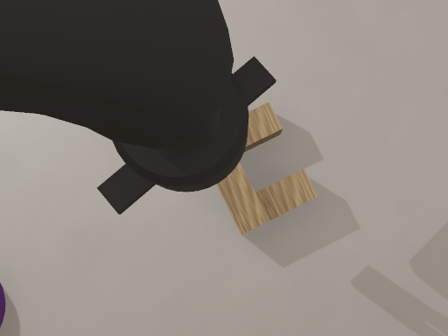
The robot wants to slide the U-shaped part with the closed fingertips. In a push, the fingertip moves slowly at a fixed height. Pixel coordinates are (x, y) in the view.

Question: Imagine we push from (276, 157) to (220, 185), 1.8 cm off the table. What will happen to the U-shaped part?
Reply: It slides along with almost no turn.
